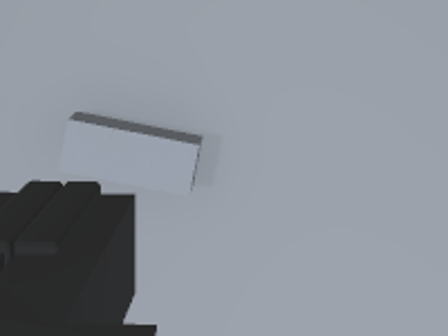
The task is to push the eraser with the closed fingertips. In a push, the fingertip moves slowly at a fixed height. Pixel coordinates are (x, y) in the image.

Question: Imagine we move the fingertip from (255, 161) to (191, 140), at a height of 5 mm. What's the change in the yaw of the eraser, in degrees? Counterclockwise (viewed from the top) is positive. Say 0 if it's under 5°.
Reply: 12
